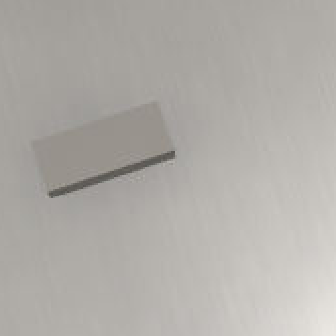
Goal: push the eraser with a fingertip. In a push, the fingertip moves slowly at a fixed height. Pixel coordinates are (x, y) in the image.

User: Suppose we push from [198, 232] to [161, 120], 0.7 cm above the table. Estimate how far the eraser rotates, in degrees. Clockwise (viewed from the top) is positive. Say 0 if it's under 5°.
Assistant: -35
